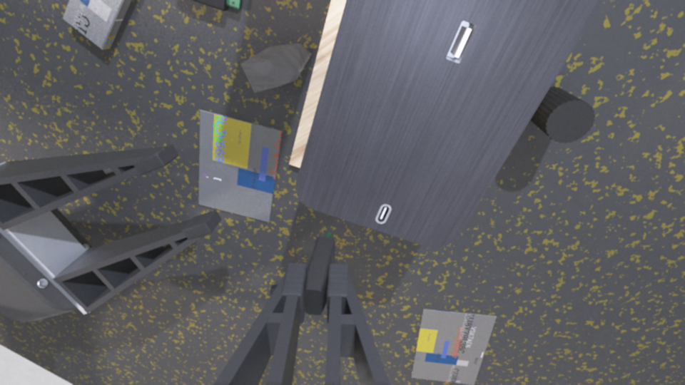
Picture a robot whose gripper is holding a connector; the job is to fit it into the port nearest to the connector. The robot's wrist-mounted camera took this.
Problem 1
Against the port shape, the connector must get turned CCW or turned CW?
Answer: CW
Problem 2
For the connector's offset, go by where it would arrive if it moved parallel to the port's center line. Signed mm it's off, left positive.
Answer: 21.4 mm
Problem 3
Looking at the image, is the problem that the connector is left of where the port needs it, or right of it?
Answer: It's left of it.
